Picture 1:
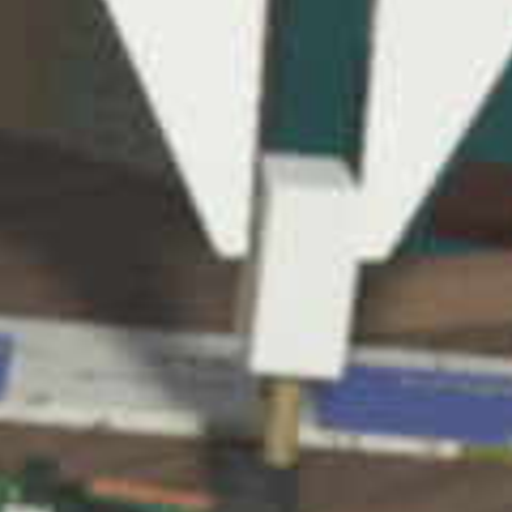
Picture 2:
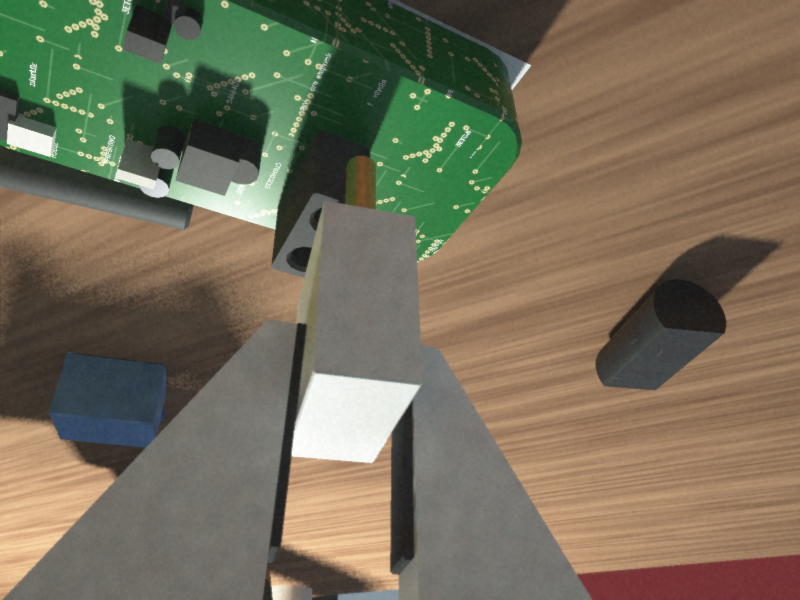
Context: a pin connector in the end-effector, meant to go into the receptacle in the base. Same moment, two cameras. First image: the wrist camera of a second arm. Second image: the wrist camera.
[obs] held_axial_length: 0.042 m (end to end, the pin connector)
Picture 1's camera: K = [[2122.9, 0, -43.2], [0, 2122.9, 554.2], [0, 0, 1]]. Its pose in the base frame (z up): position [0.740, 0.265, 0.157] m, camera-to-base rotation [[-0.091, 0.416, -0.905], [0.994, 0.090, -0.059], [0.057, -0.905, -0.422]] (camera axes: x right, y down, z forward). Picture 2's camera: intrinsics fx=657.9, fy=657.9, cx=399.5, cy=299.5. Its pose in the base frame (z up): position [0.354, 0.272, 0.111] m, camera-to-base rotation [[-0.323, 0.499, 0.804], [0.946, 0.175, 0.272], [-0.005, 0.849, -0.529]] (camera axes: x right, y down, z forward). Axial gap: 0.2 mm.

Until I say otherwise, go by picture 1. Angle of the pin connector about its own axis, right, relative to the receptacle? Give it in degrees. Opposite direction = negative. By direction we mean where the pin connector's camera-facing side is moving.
12
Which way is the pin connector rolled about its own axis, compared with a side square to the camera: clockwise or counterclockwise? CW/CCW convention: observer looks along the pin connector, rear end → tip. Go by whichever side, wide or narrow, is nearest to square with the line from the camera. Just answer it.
Counterclockwise
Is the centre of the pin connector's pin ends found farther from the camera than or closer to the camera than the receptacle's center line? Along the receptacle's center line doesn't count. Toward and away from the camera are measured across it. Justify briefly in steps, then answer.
Picture 1: tip at x=273, y=447, receptacle at x=259, y=476
Picture 2: tip at x=353, y=192, receptacle at x=318, y=241
Let g be the gap along the axis, d the offset away from picture 1's camera, and s the offset to the right in picture 1
s ≈ 1.5 mm
In picture 1 it looks 4.6 mm out along the axis: 0.95 g + 0.31 d = 4.6
In picture 2 it looks -8.5 mm out along the axis: 0.76 g - 0.62 d + 0.18 s = -8.5
Solving: g = 0.2 mm, d = 14.3 mm
=> Farther
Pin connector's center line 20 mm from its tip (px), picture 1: x=289, y=319
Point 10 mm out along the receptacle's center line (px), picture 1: x=268, y=410
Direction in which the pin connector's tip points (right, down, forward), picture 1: [-0.07, 0.93, 0.36]
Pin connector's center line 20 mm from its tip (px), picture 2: x=350, y=288
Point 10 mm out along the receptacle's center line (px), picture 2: x=316, y=285
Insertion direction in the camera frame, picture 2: [-0.03, -0.81, 0.58]
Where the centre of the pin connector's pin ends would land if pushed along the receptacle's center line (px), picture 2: x=353, y=192
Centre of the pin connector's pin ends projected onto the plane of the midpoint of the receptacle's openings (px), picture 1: x=273, y=448
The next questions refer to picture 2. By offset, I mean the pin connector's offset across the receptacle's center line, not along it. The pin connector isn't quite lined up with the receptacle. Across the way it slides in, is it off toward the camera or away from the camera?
toward
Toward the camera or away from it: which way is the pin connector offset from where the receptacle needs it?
Toward
